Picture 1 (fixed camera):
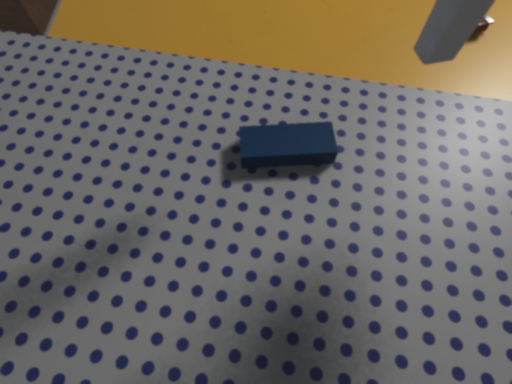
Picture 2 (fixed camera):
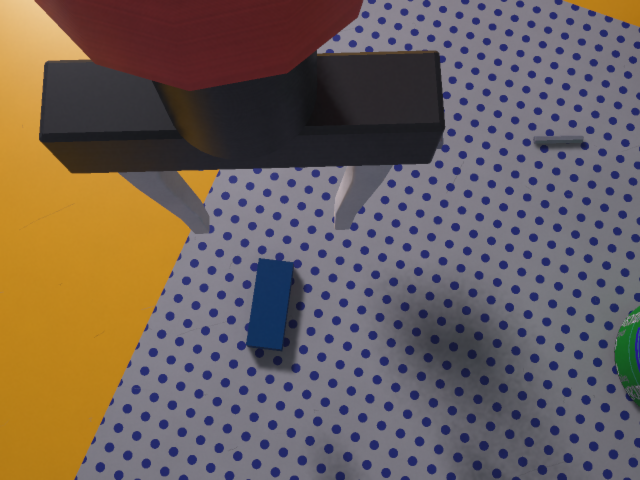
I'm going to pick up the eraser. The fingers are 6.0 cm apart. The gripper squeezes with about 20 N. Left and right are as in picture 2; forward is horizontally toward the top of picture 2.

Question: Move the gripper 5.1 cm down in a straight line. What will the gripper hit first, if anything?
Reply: Nothing
